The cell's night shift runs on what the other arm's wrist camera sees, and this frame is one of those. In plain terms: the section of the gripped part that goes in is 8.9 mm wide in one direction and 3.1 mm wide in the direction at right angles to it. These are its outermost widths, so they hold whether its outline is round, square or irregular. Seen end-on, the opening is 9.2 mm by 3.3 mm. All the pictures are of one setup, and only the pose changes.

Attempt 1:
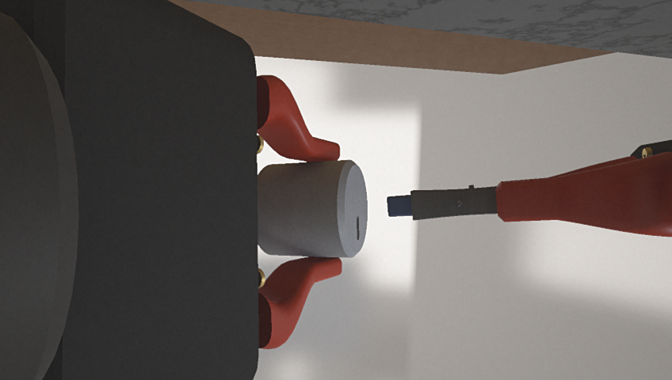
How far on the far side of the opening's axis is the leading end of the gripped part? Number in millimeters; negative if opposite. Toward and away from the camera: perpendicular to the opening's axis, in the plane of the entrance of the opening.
+23.3

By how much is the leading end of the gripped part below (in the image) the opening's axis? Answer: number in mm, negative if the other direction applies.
-8.4

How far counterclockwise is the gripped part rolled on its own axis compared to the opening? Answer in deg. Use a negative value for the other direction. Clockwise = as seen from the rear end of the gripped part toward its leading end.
+4.7

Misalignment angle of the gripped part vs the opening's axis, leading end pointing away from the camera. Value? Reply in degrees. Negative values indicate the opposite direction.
+5.9

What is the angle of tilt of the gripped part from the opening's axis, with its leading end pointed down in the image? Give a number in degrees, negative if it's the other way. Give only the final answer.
+2.6
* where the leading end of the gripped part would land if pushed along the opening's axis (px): (371, 206)
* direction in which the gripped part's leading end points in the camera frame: [-0.91, 0.07, 0.41]

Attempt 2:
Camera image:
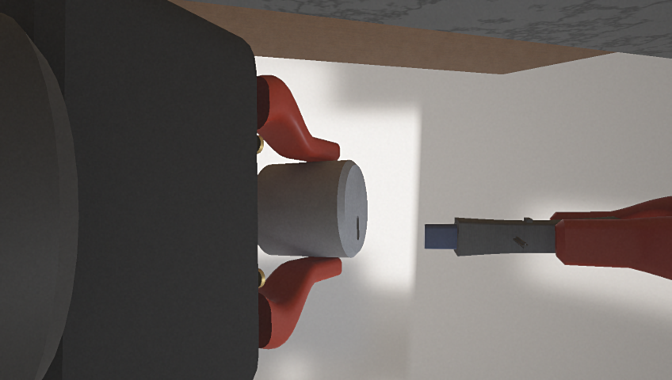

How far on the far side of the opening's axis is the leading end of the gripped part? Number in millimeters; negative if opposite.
-0.7

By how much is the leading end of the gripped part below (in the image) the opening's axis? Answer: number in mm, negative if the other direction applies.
+2.9

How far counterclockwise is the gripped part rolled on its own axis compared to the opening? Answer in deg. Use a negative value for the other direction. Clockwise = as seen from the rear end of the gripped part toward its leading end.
+11.7

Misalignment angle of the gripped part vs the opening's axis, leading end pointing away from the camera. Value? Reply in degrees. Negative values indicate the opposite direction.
-12.1

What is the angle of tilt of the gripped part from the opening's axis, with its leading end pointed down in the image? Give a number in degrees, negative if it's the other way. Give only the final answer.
+0.6
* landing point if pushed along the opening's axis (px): (357, 235)
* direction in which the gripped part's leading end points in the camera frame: [-0.99, 0.01, 0.11]
